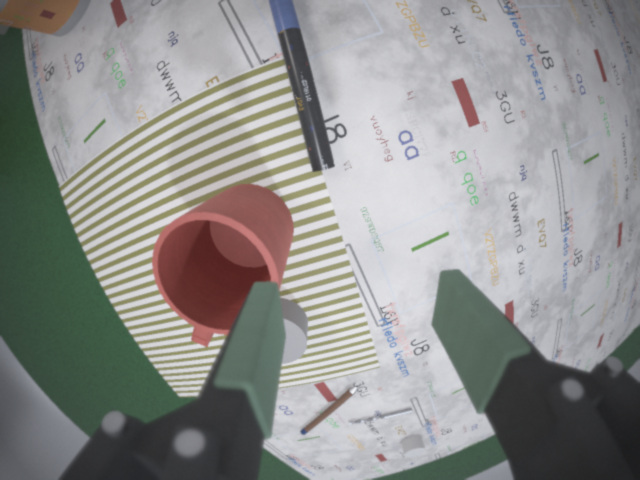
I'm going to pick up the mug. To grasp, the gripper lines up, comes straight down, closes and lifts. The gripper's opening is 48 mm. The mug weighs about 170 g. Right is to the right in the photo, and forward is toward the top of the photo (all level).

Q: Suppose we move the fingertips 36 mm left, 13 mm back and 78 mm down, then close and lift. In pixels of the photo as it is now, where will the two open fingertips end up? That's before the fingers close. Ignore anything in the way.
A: (240, 252) and (321, 248)

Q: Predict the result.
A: It's held firmly, and lifts cleanly.

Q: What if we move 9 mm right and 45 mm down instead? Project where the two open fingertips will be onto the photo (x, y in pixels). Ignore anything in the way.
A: (315, 253) and (417, 247)

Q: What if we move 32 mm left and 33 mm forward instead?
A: (168, 208) and (337, 193)

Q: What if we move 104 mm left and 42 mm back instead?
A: (92, 360) and (163, 375)

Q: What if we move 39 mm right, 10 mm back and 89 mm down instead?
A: (364, 241) and (435, 236)

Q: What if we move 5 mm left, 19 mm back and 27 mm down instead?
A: (282, 311) and (394, 304)

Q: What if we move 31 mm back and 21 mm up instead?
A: (283, 425) and (433, 411)

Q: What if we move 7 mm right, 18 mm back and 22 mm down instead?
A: (307, 317) and (422, 308)

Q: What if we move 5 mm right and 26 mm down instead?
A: (304, 272) and (423, 264)
